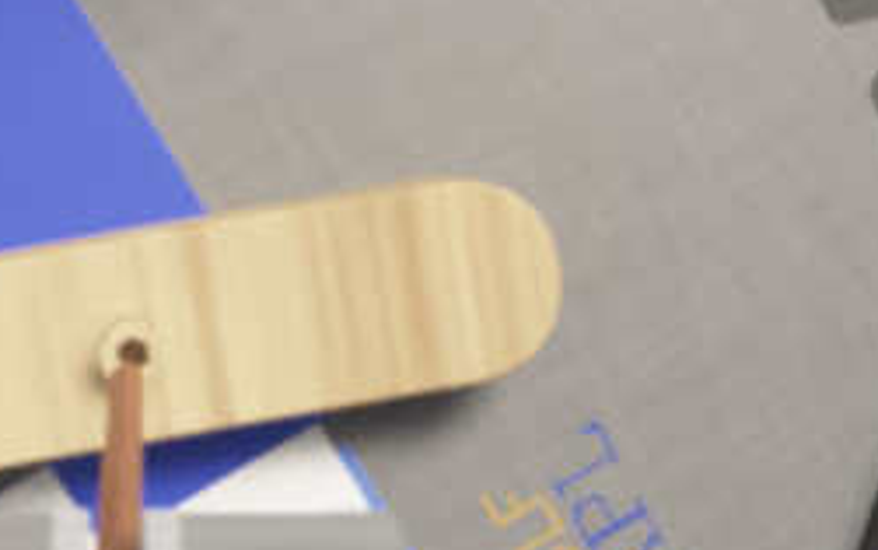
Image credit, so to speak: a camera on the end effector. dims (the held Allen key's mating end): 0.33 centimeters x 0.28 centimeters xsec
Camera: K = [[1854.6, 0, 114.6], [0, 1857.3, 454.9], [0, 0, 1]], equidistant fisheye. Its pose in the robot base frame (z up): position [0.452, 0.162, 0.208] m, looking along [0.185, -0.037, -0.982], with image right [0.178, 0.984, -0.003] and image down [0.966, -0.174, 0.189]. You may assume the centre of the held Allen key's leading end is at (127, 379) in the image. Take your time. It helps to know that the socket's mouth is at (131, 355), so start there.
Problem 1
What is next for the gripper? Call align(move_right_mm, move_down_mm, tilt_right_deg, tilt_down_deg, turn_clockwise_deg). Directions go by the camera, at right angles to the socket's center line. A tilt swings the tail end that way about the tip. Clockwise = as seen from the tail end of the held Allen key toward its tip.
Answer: align(0.6, 1.8, 1, -3, -10)

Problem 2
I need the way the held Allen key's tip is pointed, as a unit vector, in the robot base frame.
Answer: [-0.05, 0.02, -1.00]

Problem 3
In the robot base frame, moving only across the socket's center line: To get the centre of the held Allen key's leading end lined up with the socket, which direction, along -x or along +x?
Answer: +x

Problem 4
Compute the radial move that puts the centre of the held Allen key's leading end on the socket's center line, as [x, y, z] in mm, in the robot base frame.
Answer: [1.8, 0.2, 0.0]

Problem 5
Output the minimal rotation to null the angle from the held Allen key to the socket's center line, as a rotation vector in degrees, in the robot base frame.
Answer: [-1, -3, 0]
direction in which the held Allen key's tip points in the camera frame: [0.02, -0.24, 0.97]
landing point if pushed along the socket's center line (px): (126, 338)
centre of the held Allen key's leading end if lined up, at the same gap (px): (133, 398)
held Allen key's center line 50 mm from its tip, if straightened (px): (129, 498)
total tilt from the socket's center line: 3°
